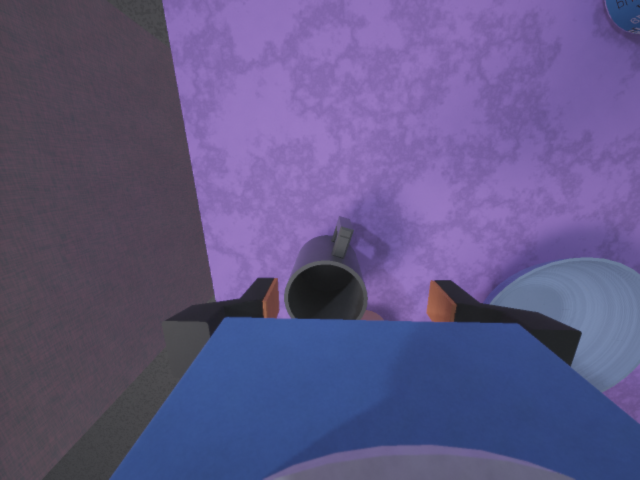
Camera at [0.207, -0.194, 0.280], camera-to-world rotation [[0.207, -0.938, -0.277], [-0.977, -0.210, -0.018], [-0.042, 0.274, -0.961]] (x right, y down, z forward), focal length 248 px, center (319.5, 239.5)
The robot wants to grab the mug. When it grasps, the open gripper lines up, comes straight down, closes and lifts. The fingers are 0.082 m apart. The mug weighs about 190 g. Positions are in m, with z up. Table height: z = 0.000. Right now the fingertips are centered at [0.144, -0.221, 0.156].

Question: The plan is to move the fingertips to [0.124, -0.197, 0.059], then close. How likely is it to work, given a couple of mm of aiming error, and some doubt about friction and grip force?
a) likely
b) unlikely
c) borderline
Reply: c

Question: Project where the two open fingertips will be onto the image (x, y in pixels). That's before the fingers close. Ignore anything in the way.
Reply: [272, 258] and [358, 259]
